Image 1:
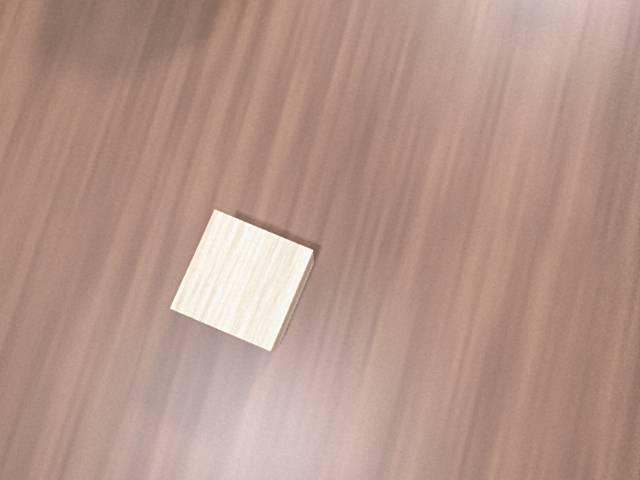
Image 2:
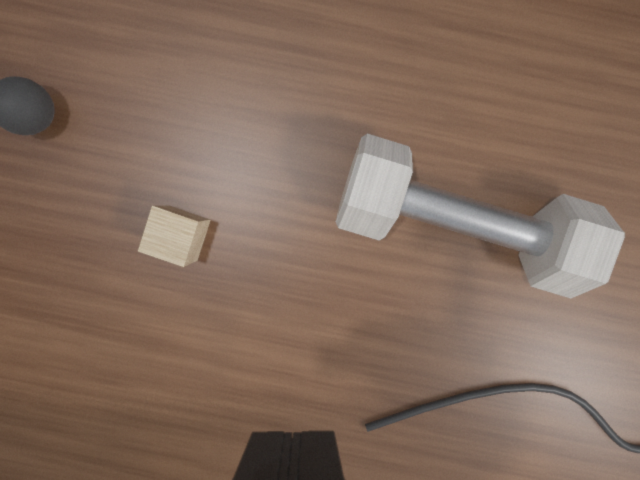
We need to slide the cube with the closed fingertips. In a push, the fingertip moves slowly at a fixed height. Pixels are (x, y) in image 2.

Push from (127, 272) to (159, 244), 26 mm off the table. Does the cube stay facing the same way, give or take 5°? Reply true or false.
false
